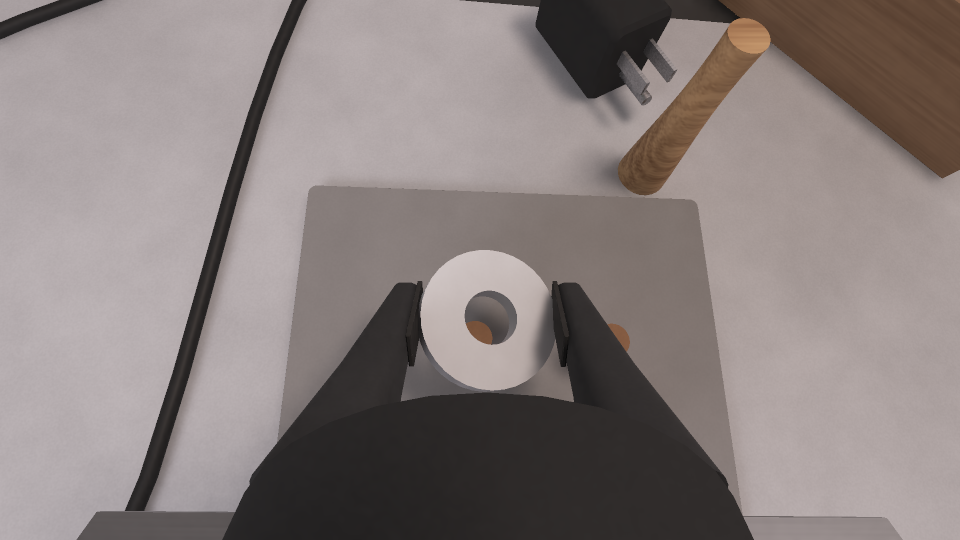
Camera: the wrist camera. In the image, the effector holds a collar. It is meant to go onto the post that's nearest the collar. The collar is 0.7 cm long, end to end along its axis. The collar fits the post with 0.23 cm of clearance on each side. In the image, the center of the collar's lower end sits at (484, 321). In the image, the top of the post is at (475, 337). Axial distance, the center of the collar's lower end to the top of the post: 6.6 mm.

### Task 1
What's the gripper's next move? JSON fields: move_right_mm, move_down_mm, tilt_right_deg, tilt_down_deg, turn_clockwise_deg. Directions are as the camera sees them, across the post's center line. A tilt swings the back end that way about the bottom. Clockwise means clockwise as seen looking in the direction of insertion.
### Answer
{"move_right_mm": -2.1, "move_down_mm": 3.3, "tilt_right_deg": -12, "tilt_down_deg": 0, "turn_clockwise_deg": 0}
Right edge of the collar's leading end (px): (547, 325)
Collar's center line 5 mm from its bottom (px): (489, 318)
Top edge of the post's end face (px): (475, 320)
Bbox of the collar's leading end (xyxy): [416, 257, 547, 391]
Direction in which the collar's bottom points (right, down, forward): [-0.27, 0.29, 0.92]
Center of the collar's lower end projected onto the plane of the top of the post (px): (482, 326)
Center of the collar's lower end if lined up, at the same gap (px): (476, 333)
